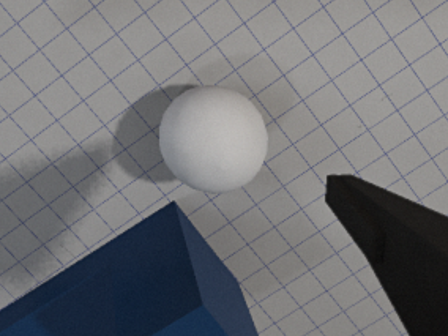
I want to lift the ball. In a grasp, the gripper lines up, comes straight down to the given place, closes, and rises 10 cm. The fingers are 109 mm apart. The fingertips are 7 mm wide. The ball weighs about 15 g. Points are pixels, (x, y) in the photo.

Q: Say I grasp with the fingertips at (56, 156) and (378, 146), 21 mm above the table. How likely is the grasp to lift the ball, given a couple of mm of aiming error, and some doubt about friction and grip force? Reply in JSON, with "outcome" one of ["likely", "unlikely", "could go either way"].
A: {"outcome": "likely"}
